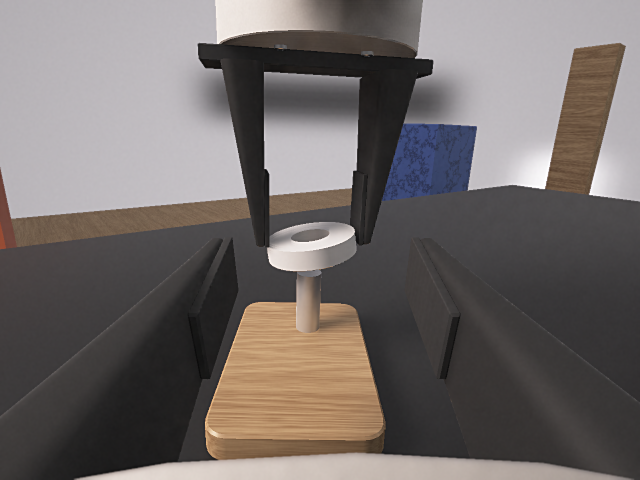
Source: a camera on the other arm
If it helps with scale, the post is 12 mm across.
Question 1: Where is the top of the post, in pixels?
(309, 272)
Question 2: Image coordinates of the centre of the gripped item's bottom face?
(312, 253)
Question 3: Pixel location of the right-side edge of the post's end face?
(321, 272)
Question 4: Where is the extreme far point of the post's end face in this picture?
(309, 267)
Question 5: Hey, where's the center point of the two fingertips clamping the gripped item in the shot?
(312, 241)
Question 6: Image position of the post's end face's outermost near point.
(308, 276)
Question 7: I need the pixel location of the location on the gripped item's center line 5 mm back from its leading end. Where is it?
(311, 243)
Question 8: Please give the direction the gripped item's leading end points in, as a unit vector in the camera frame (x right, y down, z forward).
[0.13, 0.94, 0.32]
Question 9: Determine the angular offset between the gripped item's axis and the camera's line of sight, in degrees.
70
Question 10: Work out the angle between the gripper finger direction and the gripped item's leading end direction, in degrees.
10
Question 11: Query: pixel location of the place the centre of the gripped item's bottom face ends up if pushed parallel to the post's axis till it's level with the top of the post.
(312, 270)
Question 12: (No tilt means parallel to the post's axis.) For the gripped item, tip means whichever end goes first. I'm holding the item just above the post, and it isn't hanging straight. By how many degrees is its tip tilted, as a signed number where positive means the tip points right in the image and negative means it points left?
9°
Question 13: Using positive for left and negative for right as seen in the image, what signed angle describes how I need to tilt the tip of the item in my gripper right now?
9°
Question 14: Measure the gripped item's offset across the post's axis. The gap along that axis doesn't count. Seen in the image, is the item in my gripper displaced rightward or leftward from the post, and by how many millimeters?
Rightward, 2 mm
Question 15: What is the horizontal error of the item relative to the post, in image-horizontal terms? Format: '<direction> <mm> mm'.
right 2 mm
